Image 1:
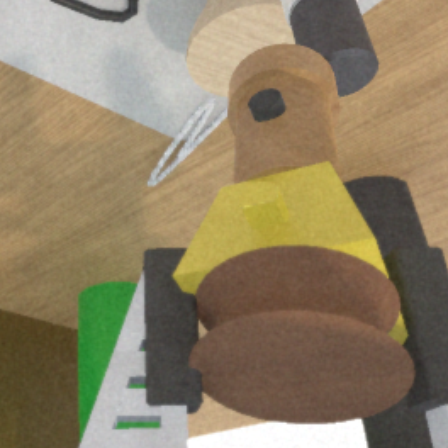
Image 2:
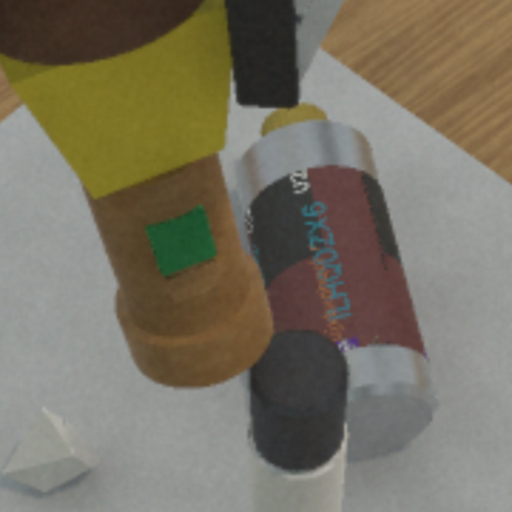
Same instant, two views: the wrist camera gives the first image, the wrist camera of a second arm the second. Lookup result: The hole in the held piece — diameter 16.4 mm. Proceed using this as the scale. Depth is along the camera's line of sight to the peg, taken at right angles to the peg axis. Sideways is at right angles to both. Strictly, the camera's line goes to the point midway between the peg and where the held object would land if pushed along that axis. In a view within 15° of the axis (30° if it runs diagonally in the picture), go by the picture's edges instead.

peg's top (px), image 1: (343, 77)
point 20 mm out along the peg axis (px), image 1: (366, 153)
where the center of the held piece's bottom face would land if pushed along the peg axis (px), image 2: (203, 350)
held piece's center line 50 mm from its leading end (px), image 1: (291, 281)
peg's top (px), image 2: (299, 369)
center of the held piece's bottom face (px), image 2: (201, 336)
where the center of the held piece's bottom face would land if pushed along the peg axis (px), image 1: (277, 73)
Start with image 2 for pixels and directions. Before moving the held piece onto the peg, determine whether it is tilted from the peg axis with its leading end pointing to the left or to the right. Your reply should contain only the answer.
right
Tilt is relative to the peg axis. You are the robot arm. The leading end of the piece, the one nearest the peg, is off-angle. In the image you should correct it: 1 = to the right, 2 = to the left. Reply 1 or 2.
2
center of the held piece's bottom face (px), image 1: (281, 88)
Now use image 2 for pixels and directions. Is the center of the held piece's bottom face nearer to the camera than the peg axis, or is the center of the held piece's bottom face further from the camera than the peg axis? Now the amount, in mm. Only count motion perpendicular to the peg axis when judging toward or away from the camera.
further, 3.8 mm
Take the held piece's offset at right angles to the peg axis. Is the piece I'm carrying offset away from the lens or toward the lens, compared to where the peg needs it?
It's offset away from the lens.
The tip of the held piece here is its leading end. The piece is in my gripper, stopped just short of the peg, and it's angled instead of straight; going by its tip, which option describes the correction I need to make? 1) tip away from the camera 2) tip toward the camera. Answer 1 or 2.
1
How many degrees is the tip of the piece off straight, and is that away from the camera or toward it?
15°, toward the camera
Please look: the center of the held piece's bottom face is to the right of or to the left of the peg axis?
left
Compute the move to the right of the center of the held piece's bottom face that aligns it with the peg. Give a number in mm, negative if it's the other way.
14.2
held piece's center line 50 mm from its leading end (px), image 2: (107, 32)
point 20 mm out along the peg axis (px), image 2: (300, 296)
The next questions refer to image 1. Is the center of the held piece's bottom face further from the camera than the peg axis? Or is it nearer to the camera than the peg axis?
nearer
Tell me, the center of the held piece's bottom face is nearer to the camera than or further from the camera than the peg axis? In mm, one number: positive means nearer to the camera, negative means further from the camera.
7.7
